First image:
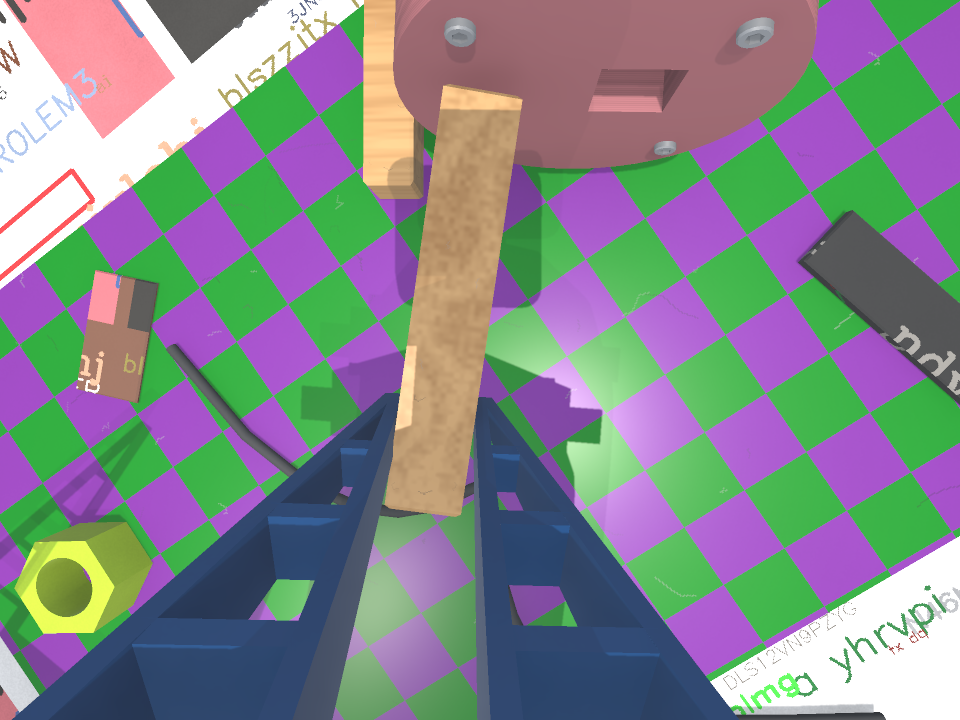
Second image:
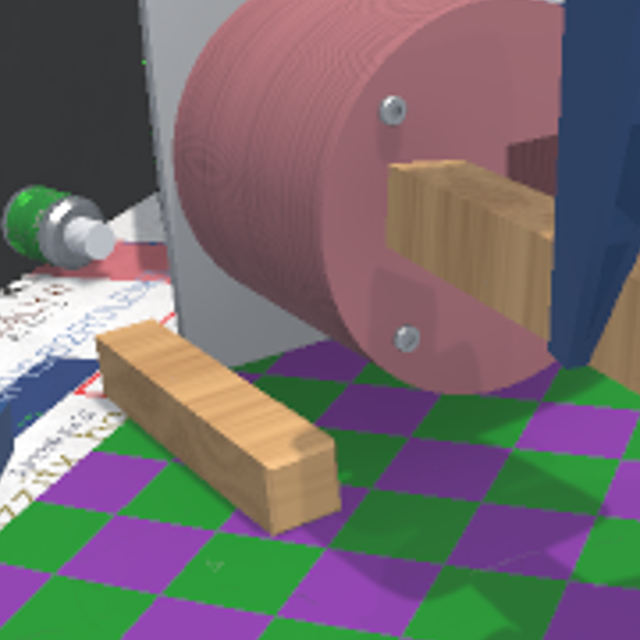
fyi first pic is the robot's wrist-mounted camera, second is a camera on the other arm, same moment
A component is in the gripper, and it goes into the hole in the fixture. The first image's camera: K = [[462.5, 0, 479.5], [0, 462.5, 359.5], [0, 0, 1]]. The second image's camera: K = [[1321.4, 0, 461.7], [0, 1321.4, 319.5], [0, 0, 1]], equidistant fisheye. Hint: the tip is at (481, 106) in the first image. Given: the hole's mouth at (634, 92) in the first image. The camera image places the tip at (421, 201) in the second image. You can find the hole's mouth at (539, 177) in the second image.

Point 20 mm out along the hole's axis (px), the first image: (628, 185)
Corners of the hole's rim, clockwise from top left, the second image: (505, 145), (570, 131), (571, 207), (508, 224)
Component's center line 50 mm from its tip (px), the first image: (448, 335)

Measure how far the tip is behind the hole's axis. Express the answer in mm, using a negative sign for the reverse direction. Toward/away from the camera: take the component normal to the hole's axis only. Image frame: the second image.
-30.4
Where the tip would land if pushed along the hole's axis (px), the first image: (483, 83)
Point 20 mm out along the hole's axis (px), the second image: (601, 198)

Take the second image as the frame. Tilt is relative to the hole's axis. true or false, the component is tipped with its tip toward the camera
false

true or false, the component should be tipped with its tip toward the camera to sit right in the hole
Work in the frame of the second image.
true

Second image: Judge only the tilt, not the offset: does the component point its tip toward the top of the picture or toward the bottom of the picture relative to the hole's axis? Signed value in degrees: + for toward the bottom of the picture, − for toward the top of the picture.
-2

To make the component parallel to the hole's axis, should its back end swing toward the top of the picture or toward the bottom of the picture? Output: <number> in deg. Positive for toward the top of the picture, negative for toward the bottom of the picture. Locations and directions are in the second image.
2

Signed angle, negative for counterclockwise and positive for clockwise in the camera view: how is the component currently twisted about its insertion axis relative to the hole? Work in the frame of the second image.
7°

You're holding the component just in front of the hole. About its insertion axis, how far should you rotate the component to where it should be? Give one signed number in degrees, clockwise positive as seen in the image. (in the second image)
-7°

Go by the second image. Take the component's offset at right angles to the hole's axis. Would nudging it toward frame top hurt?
No

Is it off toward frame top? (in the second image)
No
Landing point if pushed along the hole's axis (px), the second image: (408, 195)
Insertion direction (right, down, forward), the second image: [-0.57, -0.29, 0.77]
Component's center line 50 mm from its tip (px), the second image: (565, 272)

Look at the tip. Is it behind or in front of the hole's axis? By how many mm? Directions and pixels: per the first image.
In front, 4.9 mm

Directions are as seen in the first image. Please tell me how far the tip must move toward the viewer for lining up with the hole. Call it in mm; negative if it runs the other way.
-4.9
